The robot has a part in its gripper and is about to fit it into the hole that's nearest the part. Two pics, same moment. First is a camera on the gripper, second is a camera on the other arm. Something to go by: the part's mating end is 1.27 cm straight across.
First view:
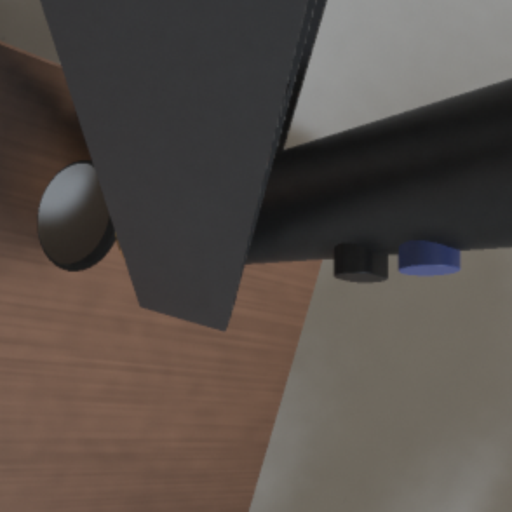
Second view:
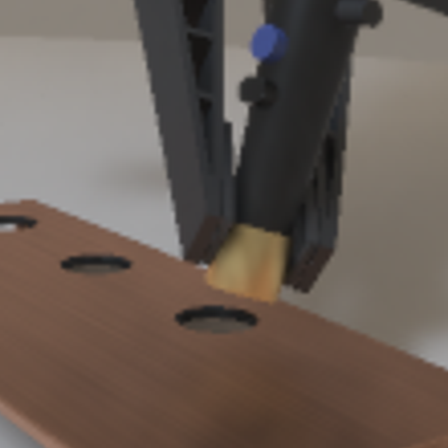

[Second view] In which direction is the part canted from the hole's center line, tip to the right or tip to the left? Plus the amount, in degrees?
14° left
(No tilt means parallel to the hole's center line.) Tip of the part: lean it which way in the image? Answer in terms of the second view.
Right
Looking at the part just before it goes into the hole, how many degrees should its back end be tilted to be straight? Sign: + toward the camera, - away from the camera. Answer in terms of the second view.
+13°
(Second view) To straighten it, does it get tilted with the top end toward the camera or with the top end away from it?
Top toward
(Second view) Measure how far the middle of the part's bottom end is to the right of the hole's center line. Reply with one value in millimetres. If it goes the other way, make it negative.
4
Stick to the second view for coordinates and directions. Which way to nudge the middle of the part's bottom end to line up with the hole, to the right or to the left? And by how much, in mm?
4 mm left
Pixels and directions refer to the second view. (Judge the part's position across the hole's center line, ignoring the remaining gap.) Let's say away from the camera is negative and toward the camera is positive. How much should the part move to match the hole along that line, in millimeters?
-5 mm
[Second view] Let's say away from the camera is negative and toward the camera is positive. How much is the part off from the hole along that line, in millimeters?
+5 mm
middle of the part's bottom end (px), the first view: [147, 232]
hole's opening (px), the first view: [81, 216]
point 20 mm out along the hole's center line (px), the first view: [191, 249]
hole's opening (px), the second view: [216, 319]
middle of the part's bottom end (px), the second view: [240, 292]
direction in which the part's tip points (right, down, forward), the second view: [-0.26, 0.96, 0.12]
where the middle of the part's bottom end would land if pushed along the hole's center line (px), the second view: [239, 328]
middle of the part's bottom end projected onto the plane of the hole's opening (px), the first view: [115, 223]
